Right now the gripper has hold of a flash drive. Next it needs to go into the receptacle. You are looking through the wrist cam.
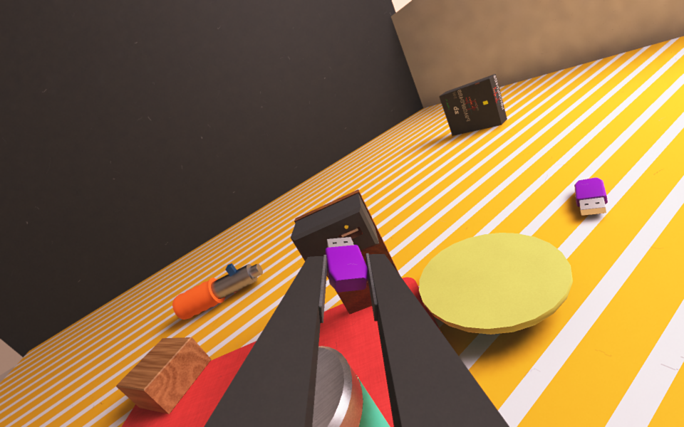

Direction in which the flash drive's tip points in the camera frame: [-0.12, -0.31, 0.94]

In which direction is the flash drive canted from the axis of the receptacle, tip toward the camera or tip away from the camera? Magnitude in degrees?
Away, 4°
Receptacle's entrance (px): (350, 234)
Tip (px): (339, 242)
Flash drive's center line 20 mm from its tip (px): (344, 260)

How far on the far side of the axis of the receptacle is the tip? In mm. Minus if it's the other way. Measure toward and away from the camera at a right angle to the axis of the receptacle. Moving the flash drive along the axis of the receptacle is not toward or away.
-2

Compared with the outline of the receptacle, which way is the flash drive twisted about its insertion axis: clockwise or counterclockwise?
It's twisted clockwise.

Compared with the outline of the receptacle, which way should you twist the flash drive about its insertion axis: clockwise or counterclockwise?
Twist it counterclockwise.

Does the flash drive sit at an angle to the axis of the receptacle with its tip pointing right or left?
Left
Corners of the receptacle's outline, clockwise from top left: (338, 235), (359, 226), (363, 234), (342, 243)
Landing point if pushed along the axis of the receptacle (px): (339, 232)
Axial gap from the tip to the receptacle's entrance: 11 mm
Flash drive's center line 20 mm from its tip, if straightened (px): (338, 263)
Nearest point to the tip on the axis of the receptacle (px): (351, 244)
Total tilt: 8°
